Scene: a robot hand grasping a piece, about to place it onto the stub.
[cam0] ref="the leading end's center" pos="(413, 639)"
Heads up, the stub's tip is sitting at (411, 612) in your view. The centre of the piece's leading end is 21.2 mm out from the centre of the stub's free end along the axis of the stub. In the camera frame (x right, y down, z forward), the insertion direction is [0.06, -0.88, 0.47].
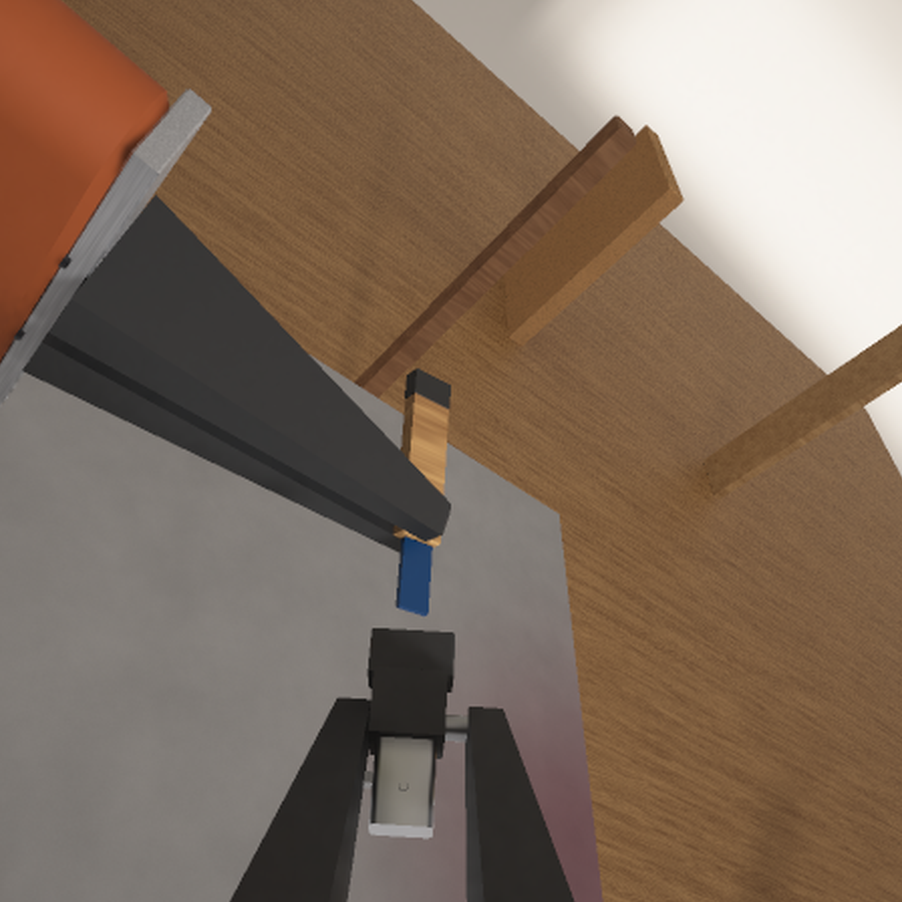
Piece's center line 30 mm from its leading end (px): (403, 782)
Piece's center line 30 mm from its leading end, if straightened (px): (402, 787)

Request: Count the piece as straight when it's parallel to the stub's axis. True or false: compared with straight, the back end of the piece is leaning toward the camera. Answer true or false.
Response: true

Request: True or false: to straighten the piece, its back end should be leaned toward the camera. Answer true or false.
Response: false

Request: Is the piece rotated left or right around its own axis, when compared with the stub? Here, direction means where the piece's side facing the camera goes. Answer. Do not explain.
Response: Left

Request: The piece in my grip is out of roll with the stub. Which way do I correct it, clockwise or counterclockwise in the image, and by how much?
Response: Clockwise, by 37.1°.

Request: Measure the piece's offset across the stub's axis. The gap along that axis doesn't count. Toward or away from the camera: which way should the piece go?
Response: Away from the camera

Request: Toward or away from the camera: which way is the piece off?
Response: Toward the camera

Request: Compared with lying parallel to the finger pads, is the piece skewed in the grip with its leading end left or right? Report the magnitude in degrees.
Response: Left, 0.5 degrees
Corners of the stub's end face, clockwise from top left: (395, 608), (399, 606), (428, 616), (424, 617)
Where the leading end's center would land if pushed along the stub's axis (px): (419, 547)
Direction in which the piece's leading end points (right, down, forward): [0.05, -0.81, 0.59]

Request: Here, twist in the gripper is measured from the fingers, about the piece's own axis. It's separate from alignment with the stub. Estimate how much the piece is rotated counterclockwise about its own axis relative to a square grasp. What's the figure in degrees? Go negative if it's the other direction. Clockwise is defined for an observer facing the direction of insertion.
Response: 0.0
